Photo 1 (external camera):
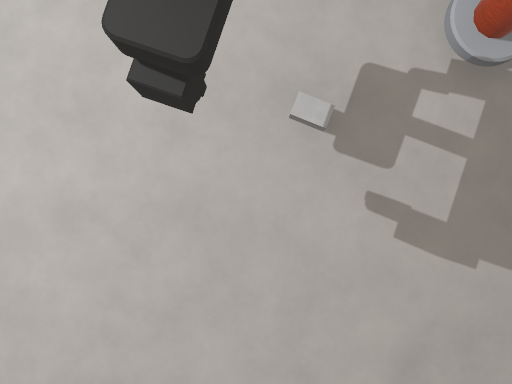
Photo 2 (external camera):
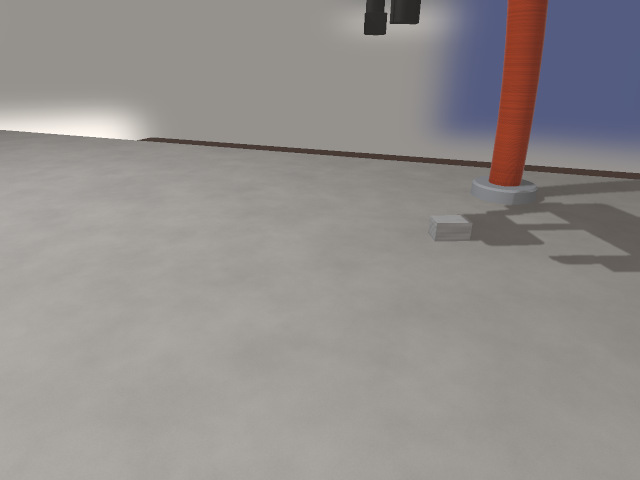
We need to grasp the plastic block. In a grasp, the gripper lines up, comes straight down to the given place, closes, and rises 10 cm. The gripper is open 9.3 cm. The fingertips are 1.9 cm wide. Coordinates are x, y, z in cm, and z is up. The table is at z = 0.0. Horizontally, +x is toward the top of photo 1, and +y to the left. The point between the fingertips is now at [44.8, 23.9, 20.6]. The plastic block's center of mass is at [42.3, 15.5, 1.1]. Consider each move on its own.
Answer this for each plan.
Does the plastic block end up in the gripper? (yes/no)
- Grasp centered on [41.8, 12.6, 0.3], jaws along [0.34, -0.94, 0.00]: no
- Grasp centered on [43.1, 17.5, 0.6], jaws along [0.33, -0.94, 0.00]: no
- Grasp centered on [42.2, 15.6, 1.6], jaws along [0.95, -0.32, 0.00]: yes
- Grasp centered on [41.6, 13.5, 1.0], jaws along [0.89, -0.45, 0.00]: yes
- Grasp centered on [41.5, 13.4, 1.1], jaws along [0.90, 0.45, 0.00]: no
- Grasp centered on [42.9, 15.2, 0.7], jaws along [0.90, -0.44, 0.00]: yes
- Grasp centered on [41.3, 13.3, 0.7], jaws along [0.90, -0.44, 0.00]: yes
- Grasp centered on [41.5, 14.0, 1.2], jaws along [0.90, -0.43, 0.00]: yes
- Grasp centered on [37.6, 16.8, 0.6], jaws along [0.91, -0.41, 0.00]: no
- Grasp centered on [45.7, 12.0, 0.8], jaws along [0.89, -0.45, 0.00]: no
